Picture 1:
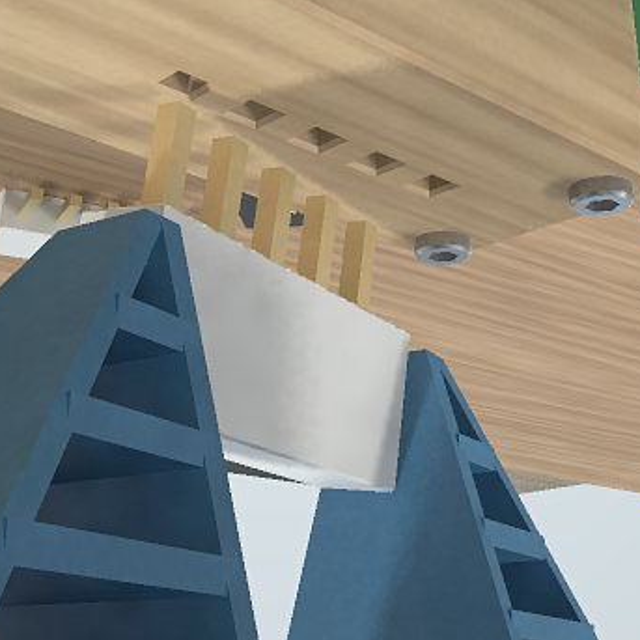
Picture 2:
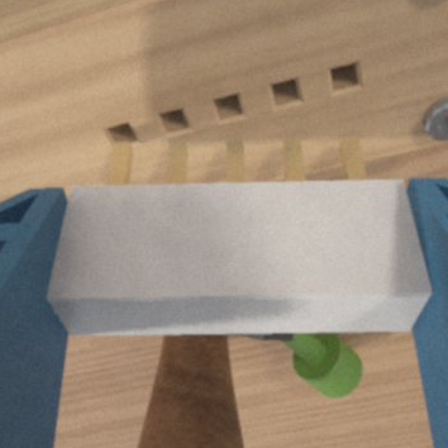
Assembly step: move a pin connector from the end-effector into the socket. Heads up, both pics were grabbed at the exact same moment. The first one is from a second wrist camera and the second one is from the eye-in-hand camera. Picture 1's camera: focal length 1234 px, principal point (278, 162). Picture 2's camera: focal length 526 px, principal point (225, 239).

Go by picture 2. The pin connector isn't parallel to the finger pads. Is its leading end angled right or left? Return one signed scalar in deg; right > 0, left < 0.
0
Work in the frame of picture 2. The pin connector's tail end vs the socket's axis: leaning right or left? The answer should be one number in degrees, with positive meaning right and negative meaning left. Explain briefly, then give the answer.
Leading end at (235, 145)
20 mm back along its center line: (237, 264)
If it were straight, that would be at (238, 251)
The difference has a component of 1.3 px left
At about 8.43 px/mm, that's 1.3 / 8.43 = 0.2 mm
Its tail end leans asin(0.2 / 20) = 1° that way, so its leading end points right
So: -1
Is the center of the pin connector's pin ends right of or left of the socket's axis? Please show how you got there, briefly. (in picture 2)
Leading end at (235, 145), socket at (228, 109)
Gap along the axis ≈ 1.9 mm
Pushed straight in, it lands at (235, 137)
Its miss has a component of 5.8 px right
Scale that way ≈ 7.07 px/mm
Offset = 5.8 / 7.07 = 0.8 mm
So: right
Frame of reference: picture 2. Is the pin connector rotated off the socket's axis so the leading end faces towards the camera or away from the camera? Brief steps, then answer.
Leading end at (235, 145)
20 mm back along its center line: (237, 264)
If it were straight, that would be at (238, 251)
The difference has a component of 14.3 px away from the camera
At about 5.49 px/mm, that's 14.3 / 5.49 = 2.6 mm
Its tail end leans asin(2.6 / 20) = 7° that way, so its leading end points towards the camera
So: towards
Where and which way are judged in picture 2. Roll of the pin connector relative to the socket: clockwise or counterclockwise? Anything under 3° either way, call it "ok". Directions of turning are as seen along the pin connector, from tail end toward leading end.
clockwise
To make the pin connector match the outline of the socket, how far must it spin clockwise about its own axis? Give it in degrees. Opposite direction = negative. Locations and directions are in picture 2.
-15
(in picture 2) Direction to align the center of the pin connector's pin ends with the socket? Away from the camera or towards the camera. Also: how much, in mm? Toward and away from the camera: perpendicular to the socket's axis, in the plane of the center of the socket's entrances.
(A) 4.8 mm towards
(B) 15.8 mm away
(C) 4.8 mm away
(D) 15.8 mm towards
A
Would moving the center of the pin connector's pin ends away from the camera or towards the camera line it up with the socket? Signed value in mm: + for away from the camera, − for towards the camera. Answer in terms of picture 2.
-4.8
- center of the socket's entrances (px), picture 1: (317, 140)
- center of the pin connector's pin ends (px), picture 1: (279, 172)
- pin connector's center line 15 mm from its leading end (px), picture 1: (258, 322)
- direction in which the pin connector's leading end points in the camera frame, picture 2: [0.00, -0.82, 0.58]
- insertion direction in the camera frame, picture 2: [0.00, -0.74, 0.68]
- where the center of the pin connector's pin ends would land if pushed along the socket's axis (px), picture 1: (279, 154)
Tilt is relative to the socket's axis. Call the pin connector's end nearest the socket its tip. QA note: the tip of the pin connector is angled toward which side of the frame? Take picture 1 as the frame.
Right
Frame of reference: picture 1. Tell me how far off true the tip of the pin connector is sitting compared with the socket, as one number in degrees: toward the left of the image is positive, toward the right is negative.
-7°
